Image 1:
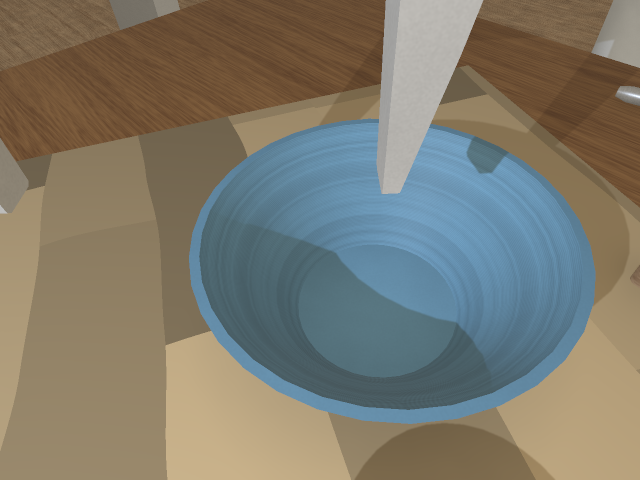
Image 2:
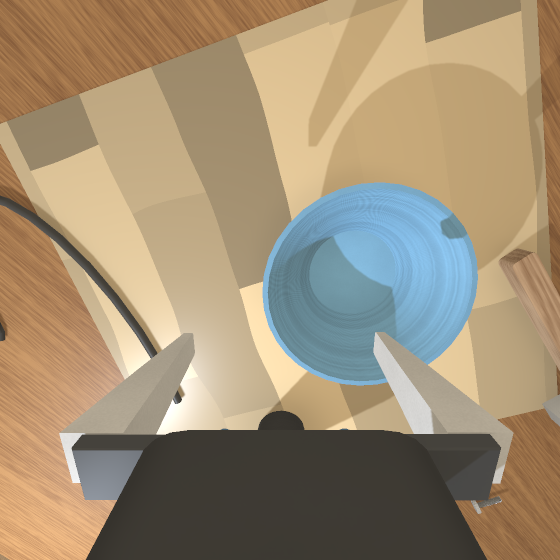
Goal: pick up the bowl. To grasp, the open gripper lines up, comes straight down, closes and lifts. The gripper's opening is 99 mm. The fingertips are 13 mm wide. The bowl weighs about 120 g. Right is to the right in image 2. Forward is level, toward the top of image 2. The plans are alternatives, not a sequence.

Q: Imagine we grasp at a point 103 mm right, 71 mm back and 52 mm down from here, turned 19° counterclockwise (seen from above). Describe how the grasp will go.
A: The fingers miss it, and close on air.

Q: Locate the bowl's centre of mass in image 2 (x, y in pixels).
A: (358, 280)

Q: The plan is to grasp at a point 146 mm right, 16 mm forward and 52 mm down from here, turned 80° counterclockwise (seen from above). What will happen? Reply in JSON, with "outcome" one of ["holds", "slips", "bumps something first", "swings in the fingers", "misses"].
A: {"outcome": "misses"}

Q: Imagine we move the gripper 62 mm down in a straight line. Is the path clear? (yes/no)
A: yes

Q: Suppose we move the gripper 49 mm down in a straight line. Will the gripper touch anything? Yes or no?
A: No
